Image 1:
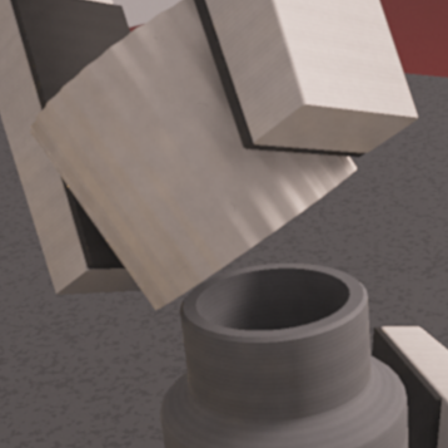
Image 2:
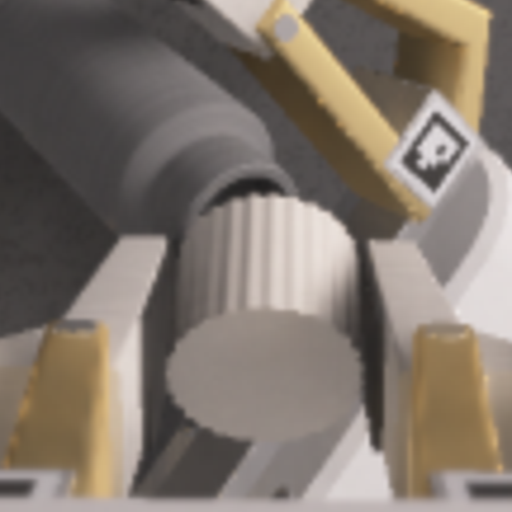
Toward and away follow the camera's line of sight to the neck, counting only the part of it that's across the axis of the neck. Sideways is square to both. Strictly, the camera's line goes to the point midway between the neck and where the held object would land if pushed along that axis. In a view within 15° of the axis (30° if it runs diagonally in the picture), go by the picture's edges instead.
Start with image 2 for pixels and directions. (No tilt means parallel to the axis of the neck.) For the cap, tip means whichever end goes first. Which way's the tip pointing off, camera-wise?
Away from the camera.

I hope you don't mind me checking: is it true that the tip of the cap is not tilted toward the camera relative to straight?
Yes

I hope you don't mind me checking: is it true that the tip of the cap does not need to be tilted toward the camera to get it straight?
No

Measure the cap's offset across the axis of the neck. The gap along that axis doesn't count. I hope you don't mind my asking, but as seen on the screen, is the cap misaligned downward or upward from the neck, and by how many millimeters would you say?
Downward, 1 mm

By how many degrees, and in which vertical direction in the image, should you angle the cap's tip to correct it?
29.2° down

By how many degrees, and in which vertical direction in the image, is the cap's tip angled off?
29.2° up

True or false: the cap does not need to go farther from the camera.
True

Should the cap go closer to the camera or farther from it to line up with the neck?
Closer

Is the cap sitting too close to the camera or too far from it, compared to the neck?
Too far
